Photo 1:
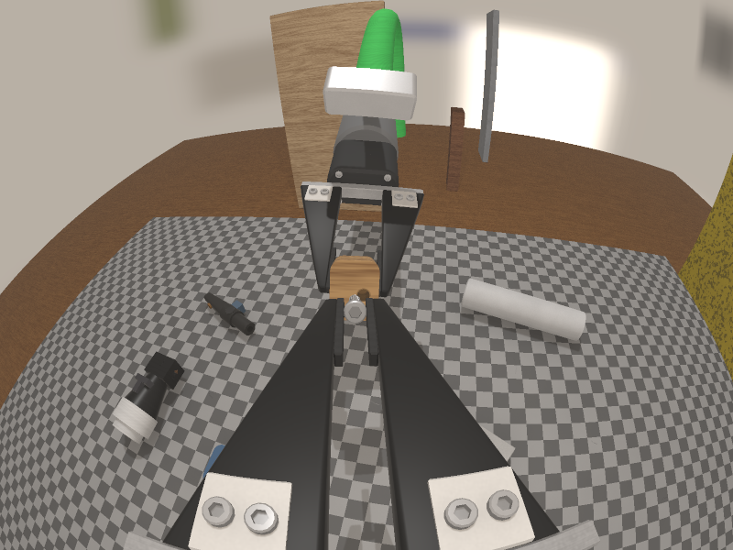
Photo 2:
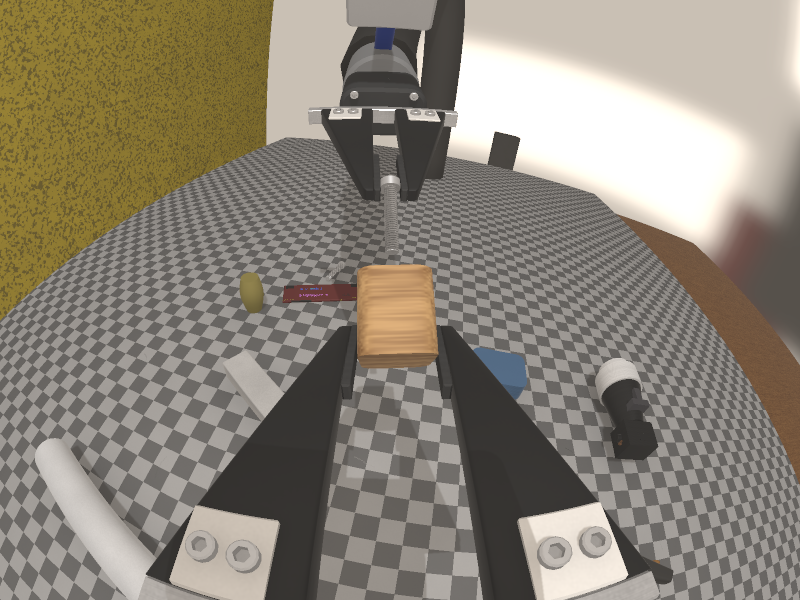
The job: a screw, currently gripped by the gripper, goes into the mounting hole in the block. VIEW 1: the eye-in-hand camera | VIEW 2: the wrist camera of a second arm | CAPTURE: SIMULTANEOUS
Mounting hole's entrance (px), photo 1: (363, 295)
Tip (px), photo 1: (354, 300)
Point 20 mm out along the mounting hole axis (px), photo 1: (365, 306)
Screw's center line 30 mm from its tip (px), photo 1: (355, 312)
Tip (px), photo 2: (392, 252)
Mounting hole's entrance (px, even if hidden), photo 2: (380, 285)
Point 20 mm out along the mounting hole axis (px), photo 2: (379, 233)
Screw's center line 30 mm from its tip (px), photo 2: (390, 180)
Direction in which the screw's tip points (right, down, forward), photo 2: [0.03, 0.97, -0.24]
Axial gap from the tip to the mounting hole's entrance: 12.1 mm
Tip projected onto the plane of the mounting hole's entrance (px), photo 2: (393, 285)
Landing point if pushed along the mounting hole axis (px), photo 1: (354, 294)
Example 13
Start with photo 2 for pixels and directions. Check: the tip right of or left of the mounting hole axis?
Right
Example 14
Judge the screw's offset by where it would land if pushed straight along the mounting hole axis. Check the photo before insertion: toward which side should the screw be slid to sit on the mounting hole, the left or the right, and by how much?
The left, 4.3 mm
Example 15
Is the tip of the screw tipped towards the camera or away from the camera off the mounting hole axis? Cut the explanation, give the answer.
Away
